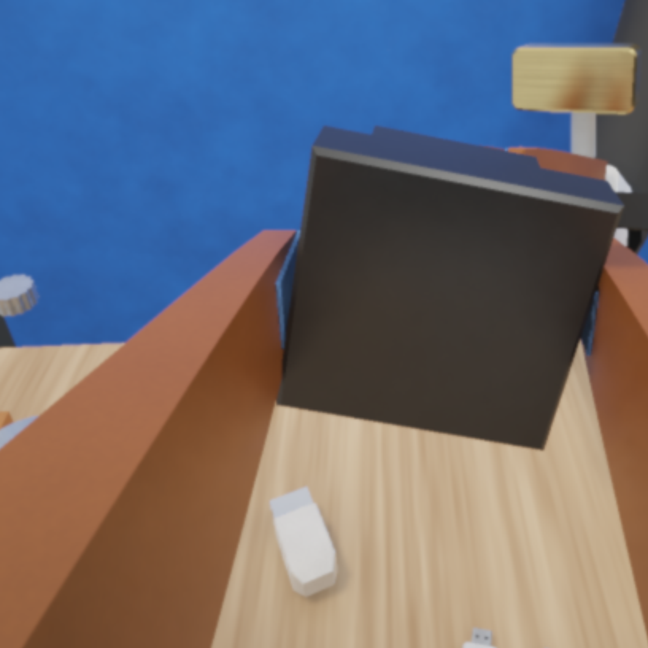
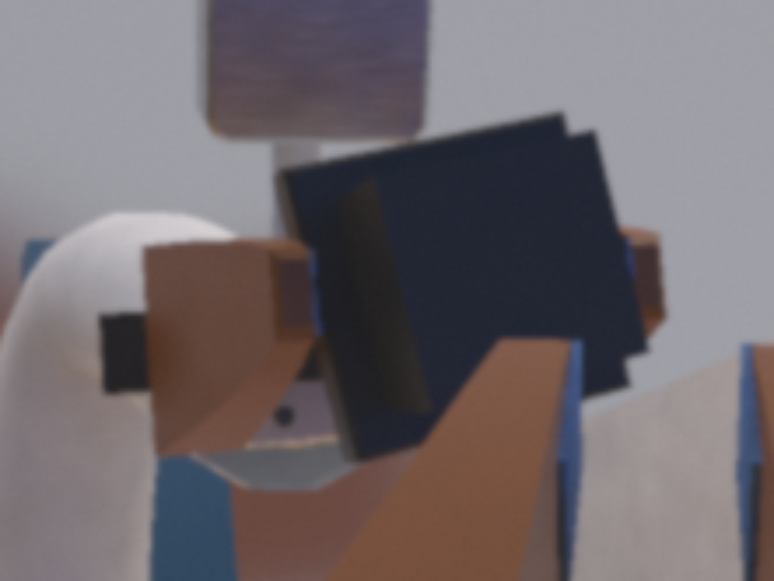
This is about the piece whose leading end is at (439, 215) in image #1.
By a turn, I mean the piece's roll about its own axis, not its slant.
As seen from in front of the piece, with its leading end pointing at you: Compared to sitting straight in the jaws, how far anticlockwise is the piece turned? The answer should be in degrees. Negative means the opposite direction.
11
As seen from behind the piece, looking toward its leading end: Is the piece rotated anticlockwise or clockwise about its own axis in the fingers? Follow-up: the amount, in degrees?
Clockwise, 11 degrees
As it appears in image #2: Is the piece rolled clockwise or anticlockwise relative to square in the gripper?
Anticlockwise
